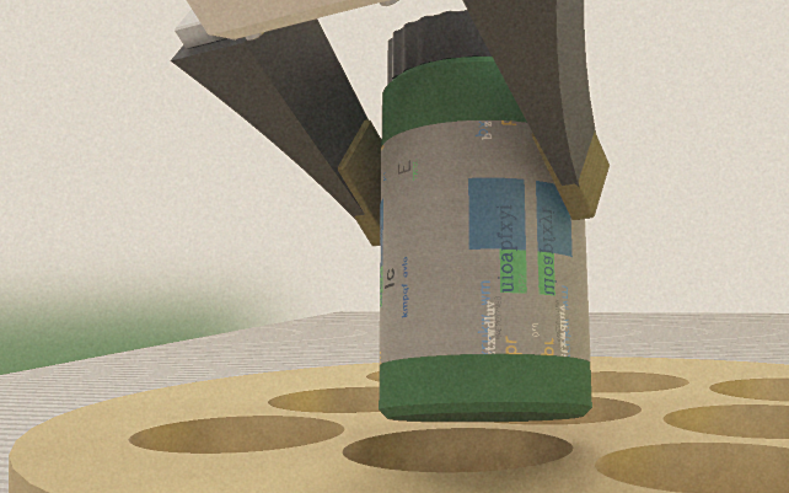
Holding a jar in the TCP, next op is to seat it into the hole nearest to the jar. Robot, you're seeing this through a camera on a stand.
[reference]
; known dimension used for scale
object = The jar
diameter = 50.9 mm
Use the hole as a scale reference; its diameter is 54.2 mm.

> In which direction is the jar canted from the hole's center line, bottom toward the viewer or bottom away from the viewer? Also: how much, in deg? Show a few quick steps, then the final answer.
If it were straight, the jar would be seen about 81° from end-on
It's seen about 93° from end-on
Its upper end leans 93 - 81 = 12° away from the viewer, so its bottom points toward the viewer
=> 12° toward
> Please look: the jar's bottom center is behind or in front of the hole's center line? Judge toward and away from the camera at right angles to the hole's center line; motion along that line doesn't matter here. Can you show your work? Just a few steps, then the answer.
Bottom at [485, 417], hole at [457, 447]
Gap along the axis ≈ 6.5 mm
Pushed straight in, it lands at [486, 445]
Its miss has a component of 2.4 px away from the viewer
Scale that way ≈ 0.8 px/mm
Offset = 2.4 / 0.8 = 3.0 mm
=> behind
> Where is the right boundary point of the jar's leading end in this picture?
[583, 416]
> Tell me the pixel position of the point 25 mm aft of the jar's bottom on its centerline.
[484, 313]
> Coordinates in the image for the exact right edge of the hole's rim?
[572, 446]
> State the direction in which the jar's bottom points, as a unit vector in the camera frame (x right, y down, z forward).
[0.01, 0.97, -0.26]
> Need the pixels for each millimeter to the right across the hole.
4.2
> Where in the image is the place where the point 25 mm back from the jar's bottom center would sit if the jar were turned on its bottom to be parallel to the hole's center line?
[484, 312]
